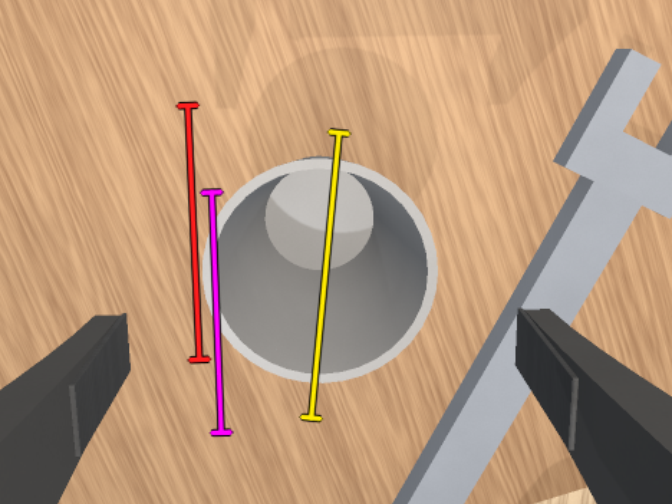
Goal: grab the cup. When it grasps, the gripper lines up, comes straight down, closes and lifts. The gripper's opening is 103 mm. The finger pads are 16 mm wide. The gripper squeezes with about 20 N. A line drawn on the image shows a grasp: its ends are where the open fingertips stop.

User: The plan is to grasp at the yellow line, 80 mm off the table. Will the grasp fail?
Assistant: Yes
